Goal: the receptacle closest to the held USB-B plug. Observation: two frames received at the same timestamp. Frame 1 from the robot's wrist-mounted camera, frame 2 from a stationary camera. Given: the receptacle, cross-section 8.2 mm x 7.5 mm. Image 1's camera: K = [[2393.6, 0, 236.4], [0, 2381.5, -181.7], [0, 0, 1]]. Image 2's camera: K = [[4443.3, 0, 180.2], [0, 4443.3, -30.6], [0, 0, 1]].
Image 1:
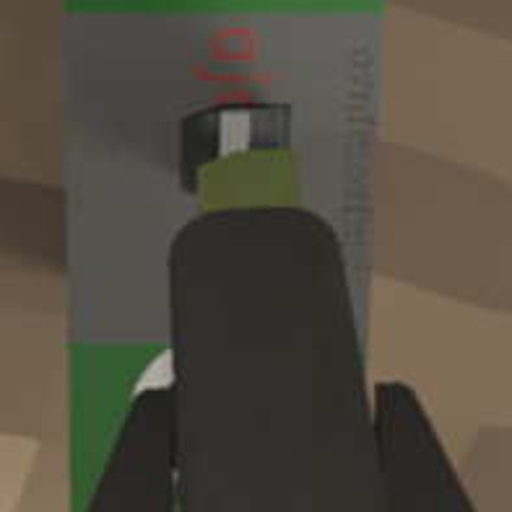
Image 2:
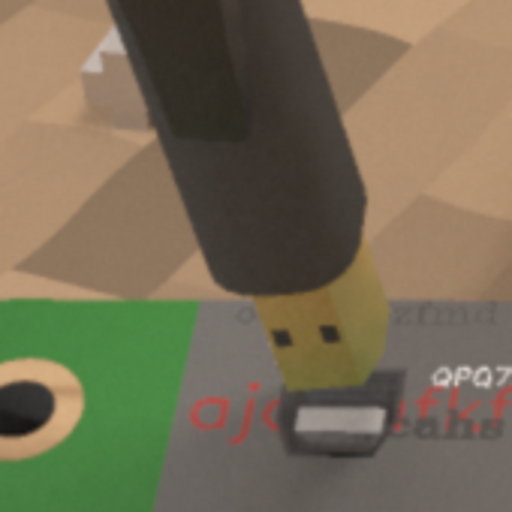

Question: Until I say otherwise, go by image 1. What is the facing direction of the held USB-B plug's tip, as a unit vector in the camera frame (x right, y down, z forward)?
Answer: [-0.05, -0.30, 0.95]
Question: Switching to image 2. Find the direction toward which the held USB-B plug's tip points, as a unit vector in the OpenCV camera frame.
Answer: [0.27, 0.73, 0.63]
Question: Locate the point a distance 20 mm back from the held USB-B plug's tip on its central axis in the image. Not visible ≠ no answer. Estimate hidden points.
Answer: (260, 156)
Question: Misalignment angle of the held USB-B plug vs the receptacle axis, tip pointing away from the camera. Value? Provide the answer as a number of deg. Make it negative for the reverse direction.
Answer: -3
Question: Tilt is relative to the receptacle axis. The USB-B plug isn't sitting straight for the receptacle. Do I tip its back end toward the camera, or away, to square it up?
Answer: Toward
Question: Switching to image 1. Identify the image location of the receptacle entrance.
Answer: (234, 154)
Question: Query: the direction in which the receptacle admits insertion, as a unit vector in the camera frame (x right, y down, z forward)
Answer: [-0.02, -0.39, 0.92]
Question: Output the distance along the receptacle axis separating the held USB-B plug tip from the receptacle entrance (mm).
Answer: 5.7 mm
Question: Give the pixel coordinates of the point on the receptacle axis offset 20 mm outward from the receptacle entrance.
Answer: (241, 302)
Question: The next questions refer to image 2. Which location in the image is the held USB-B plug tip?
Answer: (331, 352)
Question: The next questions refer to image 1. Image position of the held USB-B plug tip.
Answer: (246, 197)
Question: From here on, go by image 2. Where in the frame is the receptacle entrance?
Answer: (338, 412)
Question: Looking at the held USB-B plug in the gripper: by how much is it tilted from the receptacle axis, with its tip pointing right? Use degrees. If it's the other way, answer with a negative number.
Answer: 5
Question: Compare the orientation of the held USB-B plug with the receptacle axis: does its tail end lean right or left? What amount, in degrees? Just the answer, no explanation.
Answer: Left, 5°
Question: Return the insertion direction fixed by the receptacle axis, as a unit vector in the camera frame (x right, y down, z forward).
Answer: [0.18, 0.72, 0.67]
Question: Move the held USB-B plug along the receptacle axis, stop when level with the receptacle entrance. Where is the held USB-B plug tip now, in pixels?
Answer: (344, 404)
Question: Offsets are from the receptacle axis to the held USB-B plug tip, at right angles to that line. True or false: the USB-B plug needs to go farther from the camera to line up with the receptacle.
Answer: False
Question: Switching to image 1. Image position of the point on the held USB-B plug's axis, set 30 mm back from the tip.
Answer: (270, 411)
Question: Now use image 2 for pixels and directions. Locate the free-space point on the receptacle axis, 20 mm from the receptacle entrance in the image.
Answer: (292, 224)
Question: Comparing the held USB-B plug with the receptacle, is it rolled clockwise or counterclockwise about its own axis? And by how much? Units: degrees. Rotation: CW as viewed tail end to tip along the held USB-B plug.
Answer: Counterclockwise, 2°
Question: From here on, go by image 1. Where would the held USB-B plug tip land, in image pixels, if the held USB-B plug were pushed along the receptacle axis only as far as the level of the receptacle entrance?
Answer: (244, 158)
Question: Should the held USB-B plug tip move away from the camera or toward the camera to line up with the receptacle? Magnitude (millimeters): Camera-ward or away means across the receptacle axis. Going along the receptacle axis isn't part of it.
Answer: Toward, 0.4 mm
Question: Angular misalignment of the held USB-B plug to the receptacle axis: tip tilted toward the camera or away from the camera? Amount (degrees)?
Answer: Away, 5°
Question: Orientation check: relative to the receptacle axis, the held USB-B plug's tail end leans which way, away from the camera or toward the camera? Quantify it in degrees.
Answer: Toward, 5°
